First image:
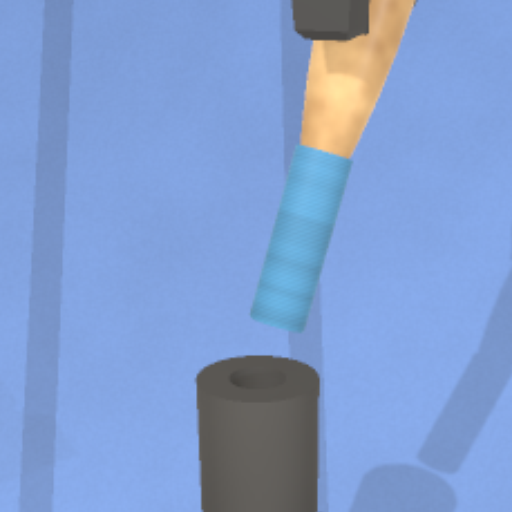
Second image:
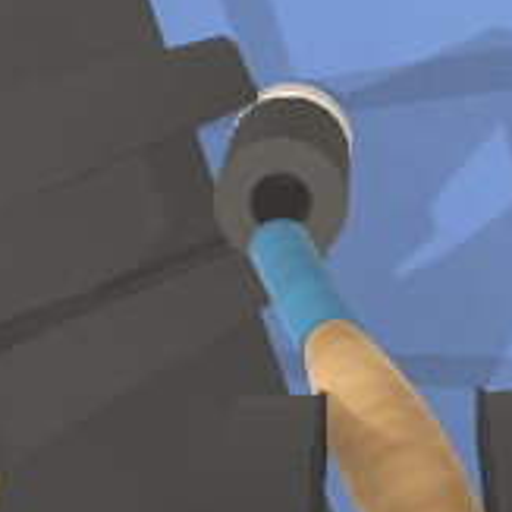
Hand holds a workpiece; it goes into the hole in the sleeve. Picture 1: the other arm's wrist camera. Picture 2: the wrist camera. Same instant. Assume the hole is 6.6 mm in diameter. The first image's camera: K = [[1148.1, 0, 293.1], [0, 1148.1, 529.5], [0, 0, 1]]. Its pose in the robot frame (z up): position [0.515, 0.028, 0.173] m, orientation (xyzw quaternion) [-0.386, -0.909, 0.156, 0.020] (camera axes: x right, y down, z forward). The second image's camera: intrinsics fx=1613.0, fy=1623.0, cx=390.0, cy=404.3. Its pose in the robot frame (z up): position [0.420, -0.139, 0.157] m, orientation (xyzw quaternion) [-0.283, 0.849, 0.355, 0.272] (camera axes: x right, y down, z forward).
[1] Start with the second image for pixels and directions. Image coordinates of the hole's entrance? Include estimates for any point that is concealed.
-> x=280, y=203

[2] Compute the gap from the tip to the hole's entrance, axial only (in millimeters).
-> 6.6 mm

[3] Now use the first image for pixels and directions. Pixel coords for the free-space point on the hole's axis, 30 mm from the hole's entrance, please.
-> x=253, y=99

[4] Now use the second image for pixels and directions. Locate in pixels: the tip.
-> x=278, y=245

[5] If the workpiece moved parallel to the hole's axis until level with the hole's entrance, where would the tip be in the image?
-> x=282, y=223

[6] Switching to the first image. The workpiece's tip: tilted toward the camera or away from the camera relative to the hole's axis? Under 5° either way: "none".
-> Toward

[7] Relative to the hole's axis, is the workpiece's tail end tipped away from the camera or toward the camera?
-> Away

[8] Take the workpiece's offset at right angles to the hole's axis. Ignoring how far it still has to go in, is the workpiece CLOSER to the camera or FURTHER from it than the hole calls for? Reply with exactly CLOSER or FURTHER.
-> CLOSER

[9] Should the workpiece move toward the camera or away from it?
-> away

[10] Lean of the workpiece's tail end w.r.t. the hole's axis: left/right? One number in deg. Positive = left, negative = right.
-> -16

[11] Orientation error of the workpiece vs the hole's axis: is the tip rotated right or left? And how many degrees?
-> Left, 16°

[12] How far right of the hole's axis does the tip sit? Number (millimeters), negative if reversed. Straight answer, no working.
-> 2.1

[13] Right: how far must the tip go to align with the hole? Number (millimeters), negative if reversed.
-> -2.1

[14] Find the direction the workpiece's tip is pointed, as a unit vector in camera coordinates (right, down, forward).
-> [-0.28, 0.93, 0.26]

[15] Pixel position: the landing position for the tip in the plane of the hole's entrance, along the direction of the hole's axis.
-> x=276, y=380

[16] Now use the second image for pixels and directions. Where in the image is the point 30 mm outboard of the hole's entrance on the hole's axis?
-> x=261, y=312

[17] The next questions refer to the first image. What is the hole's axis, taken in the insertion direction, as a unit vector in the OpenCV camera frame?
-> [0.00, 0.87, 0.50]

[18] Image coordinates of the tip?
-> x=276, y=324

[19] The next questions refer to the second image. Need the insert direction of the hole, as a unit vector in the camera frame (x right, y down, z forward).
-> [0.00, -0.43, 0.90]

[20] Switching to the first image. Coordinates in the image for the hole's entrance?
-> x=257, y=377

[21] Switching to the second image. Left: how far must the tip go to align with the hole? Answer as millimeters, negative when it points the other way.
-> 0.5
